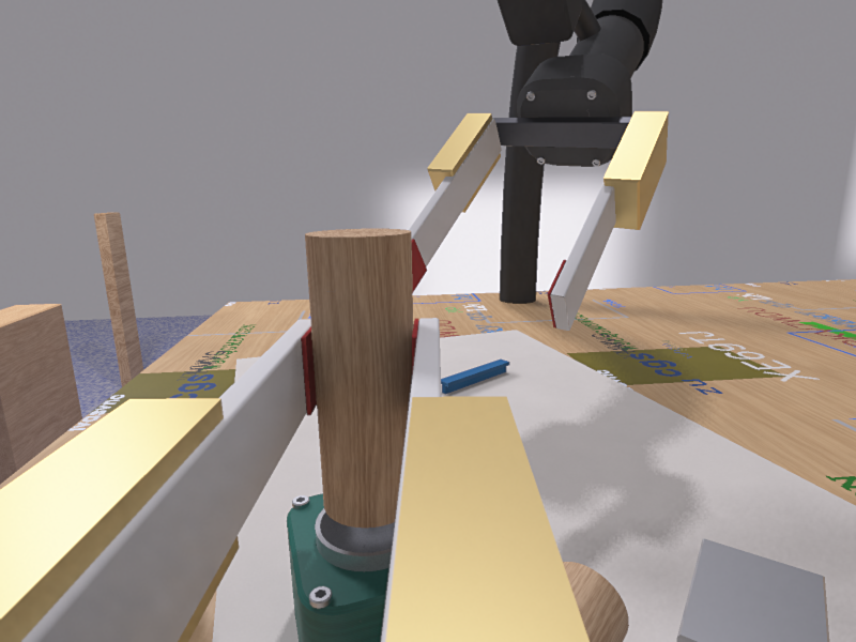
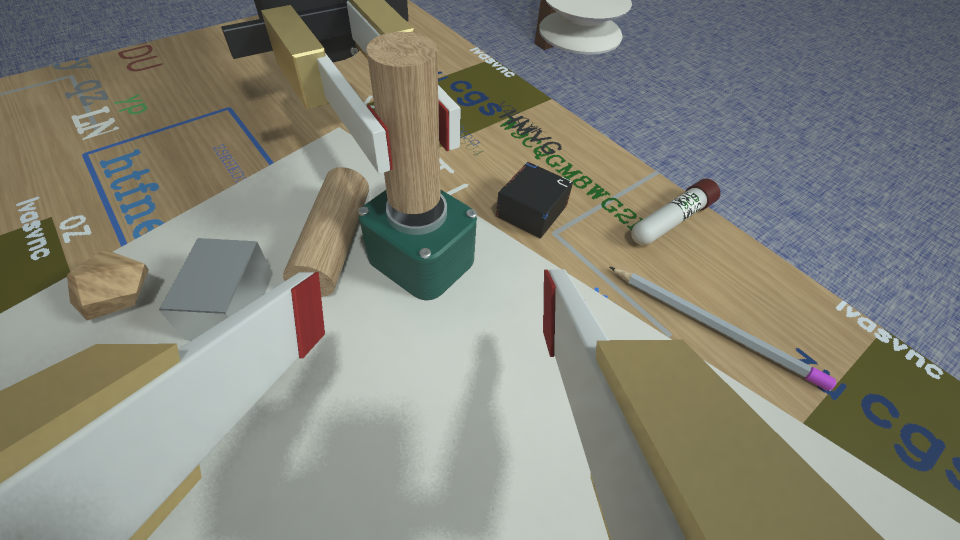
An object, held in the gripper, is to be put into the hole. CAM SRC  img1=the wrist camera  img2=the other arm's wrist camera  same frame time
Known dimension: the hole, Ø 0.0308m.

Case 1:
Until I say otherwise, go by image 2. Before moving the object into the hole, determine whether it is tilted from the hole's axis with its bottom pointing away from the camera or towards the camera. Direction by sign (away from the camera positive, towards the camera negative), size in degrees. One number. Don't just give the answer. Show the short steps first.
If it were straight, the object would be seen about 47° from end-on
It's seen about 47° from end-on
Its top leans 47 - 47 = 0°
Answer: 0
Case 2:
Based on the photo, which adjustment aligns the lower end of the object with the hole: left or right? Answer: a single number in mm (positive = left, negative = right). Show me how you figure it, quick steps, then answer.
Bottom at (414, 195), hole at (416, 206)
Gap along the axis ≈ 7.8 mm
Pushed straight in, it lands at (414, 205)
Its miss has a component of 1.7 px left
Scale that way ≈ 1.82 px/mm
Offset = 1.7 / 1.82 = 0.9 mm
Answer: -0.9
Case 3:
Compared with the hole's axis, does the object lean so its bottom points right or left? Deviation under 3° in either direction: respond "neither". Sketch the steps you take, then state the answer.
Bottom at (414, 195)
50 mm back along its center line: (407, 114)
If it were straight, that would be at (407, 114)
The difference has a component of 0.0 px left
At about 2.2 px/mm, that's 0.0 / 2.2 = 0.0 mm
Its top leans asin(0.0 / 50) = 0° that way
Answer: neither
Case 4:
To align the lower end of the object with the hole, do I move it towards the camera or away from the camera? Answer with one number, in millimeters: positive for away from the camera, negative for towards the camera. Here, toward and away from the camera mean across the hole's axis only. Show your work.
Image 2: bottom at (414, 195), hole at (416, 206)
Image 1: bottom at (370, 498), hole at (370, 519)
Let g be the gap along the axis, d the offset away from image 2's camera, and s the offset to the right in image 2
s ≈ -0.9 mm
In image 2 it looks 5.9 mm out along the axis: 0.72 g + 0.7 d = 5.9
In image 1 it looks 5.9 mm out along the axis: 0.83 g - 0.48 d + 0.3 s = 5.9
Solving: g = 7.7 mm, d = 0.5 mm
Answer: -0.5
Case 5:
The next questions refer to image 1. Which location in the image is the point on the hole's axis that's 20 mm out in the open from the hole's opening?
(367, 461)
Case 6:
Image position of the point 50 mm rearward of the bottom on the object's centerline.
(363, 342)
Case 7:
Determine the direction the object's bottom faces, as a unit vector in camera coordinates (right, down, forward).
[0.02, 0.97, 0.24]
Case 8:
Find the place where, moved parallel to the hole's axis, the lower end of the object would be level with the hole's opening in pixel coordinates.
(371, 521)
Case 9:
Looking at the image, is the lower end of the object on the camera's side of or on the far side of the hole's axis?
Camera's side
